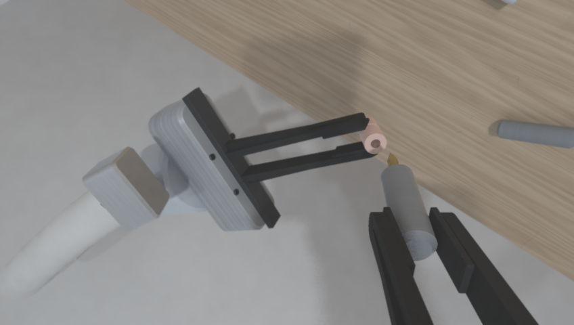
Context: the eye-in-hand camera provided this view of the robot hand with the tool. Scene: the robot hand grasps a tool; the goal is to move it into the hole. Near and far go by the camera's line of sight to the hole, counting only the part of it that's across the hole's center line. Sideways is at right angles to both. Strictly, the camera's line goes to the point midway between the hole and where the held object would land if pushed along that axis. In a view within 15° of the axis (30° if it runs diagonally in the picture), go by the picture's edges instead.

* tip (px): [390, 153]
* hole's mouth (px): [375, 144]
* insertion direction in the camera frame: [0.01, -0.45, 0.89]
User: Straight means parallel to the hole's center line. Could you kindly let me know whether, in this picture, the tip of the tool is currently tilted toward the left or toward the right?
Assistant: The tip is tilted toward the right.
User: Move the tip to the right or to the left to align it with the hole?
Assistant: left
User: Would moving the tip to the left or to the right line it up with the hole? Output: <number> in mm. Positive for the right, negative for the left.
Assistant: -4.1
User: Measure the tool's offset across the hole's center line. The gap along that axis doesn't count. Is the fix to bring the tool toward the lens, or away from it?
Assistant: Away from the lens, 6.4 mm.
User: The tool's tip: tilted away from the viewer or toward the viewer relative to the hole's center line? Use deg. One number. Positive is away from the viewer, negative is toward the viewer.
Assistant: -1
